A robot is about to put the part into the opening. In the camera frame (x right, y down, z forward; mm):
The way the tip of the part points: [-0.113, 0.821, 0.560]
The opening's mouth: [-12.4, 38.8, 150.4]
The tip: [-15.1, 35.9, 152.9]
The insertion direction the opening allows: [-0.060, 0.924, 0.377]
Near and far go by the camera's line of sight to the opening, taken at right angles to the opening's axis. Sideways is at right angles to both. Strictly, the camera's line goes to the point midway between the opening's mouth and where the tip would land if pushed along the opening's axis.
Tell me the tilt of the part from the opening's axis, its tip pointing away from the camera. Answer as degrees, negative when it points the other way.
12
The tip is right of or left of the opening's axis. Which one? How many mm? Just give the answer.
left, 2.6 mm
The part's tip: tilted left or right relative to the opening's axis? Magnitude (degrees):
left, 2 degrees
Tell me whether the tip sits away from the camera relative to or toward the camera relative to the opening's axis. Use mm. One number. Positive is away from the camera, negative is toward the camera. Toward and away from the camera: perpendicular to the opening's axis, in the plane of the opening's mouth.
3.5
